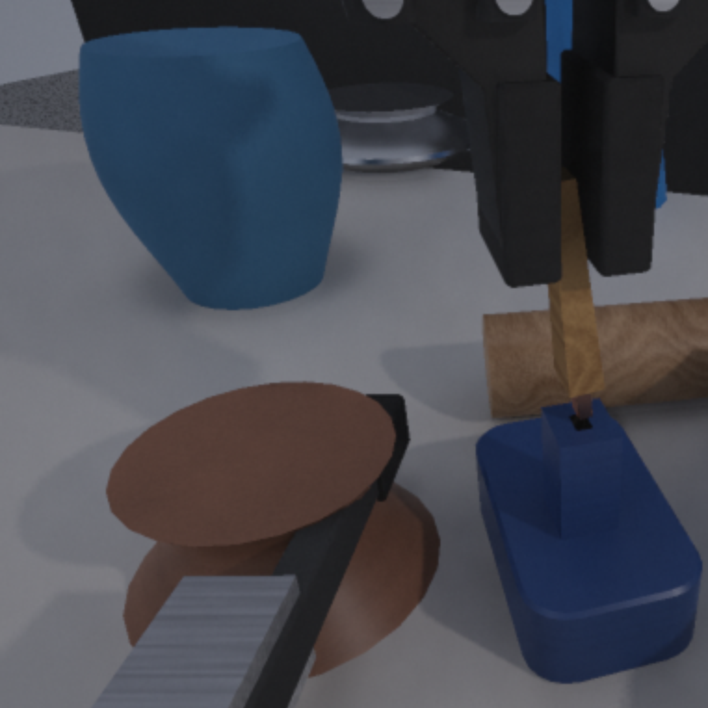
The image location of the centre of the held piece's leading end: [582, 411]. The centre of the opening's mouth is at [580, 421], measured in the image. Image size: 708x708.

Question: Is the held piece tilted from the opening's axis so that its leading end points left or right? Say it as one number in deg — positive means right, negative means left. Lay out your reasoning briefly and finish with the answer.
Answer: Leading end at [582, 411]
30 mm back along its center line: [566, 264]
If it were straight, that would be at [584, 261]
The difference has a component of 17.5 px left
At about 6.08 px/mm, that's 17.5 / 6.08 = 2.9 mm
Its rear end leans asin(2.9 / 30) = 6° that way, so its leading end points right
Answer: 6
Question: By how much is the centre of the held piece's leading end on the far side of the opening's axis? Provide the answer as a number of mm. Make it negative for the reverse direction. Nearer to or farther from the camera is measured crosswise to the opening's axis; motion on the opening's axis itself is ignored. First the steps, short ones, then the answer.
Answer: Leading end at [582, 411], opening at [580, 421]
Gap along the axis ≈ 1.4 mm
Pushed straight in, it lands at [582, 417]
Its miss has a component of 4.0 px away from the camera
Scale that way ≈ 3.02 px/mm
Offset = 4.0 / 3.02 = 1.3 mm
Answer: 1.3
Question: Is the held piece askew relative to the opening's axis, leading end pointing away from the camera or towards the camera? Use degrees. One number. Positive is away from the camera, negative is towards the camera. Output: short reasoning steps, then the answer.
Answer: Leading end at [582, 411]
30 mm back along its center line: [566, 264]
If it were straight, that would be at [584, 261]
The difference has a component of 2.3 px towards the camera
At about 2.38 px/mm, that's 2.3 / 2.38 = 1.0 mm
Its rear end leans asin(1.0 / 30) = 2° that way, so its leading end points away from the camera
Answer: 2
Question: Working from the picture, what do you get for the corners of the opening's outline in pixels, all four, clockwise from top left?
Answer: [568, 415], [585, 412], [593, 428], [576, 431]
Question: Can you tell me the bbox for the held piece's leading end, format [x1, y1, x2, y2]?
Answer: [572, 403, 593, 420]
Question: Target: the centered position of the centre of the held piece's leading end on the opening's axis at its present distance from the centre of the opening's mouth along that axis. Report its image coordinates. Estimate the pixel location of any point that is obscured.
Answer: [580, 415]
